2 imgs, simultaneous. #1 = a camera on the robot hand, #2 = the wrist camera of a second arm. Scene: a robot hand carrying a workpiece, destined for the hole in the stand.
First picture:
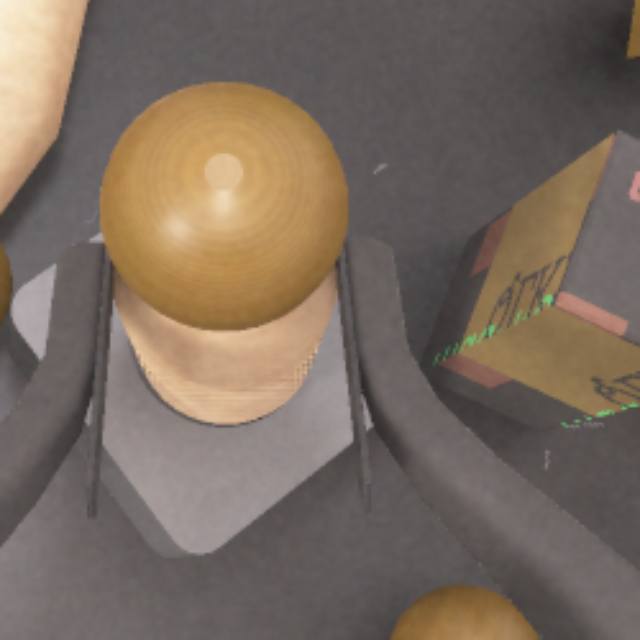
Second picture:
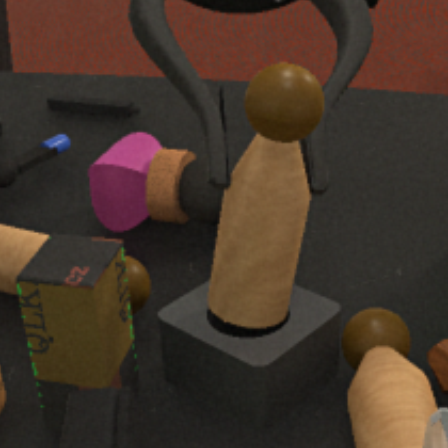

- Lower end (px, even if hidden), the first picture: [226, 333]
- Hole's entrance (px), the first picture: [221, 334]
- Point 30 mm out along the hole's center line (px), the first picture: [263, 290]
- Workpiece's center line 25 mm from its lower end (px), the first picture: [225, 300]
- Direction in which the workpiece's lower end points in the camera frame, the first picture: [0.01, 0.21, 0.98]
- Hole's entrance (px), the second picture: [248, 313]
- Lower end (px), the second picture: [247, 306]
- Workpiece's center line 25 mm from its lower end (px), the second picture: [259, 239]
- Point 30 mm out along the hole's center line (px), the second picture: [246, 233]
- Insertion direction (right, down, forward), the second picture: [-0.02, 0.88, 0.47]
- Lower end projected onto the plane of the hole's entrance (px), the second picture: [247, 313]
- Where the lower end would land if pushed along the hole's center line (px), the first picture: [223, 337]
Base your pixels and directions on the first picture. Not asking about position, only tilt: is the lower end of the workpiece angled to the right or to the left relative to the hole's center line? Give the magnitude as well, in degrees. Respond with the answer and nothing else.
Right, 10°
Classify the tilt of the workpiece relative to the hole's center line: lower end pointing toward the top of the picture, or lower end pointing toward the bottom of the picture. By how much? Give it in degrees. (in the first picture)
Up, 1°
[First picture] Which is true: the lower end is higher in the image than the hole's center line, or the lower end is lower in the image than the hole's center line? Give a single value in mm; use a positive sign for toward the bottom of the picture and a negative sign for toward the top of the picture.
0.4
